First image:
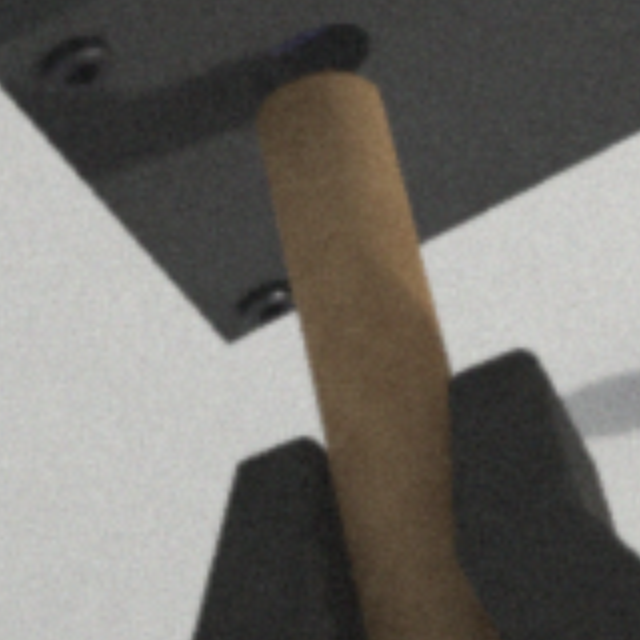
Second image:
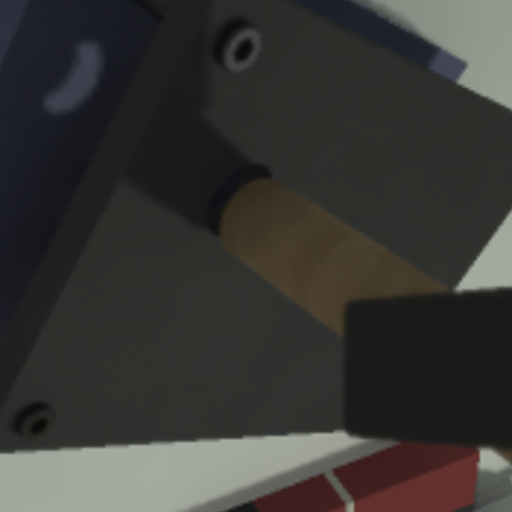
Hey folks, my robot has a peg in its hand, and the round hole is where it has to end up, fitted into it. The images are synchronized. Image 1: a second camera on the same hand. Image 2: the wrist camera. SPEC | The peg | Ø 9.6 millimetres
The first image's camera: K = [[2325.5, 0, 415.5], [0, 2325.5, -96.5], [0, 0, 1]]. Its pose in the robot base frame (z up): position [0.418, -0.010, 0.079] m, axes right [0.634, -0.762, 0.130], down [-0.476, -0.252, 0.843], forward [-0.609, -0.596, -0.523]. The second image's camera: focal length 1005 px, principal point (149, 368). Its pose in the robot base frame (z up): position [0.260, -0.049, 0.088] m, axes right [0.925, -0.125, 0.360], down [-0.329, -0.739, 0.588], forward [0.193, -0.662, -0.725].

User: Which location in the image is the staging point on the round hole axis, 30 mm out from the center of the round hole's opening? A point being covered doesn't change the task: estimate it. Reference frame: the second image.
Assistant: (426, 358)
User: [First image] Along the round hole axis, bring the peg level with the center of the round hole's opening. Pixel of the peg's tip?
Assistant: (301, 71)
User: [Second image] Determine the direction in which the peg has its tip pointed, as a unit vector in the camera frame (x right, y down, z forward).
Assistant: [-0.51, -0.51, 0.70]
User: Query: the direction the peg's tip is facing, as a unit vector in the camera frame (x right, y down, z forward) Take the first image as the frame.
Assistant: [-0.22, -0.74, 0.63]
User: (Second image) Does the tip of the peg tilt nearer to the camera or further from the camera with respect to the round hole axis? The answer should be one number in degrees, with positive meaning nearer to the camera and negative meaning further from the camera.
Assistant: -11
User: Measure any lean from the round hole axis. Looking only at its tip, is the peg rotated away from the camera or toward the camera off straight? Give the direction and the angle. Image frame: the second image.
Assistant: Away from the camera, 11°
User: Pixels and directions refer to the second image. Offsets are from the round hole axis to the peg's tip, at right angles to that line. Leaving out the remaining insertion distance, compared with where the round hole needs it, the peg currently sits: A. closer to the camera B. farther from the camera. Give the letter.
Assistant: A
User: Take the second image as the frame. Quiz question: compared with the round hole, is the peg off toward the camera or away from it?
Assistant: Toward it
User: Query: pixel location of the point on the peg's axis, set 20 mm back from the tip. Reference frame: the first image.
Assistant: (370, 326)
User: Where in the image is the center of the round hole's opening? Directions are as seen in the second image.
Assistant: (239, 200)
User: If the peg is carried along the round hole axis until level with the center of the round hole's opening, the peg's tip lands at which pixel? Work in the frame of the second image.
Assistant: (234, 201)
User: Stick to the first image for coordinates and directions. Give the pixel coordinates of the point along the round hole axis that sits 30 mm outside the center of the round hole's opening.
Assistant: (473, 401)
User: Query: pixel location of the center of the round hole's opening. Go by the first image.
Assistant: (311, 65)
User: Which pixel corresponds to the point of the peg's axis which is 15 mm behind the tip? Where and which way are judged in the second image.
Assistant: (333, 271)
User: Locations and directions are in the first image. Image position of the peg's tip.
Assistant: (315, 100)
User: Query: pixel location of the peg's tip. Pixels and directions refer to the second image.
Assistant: (249, 214)
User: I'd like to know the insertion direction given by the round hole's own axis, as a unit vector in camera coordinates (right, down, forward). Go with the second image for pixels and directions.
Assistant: [-0.58, -0.62, 0.54]
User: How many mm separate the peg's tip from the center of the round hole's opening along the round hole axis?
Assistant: 2.8 mm
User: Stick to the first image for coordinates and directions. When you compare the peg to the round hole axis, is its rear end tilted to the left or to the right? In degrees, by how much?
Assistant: 10° left
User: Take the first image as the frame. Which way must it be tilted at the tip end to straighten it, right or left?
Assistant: left
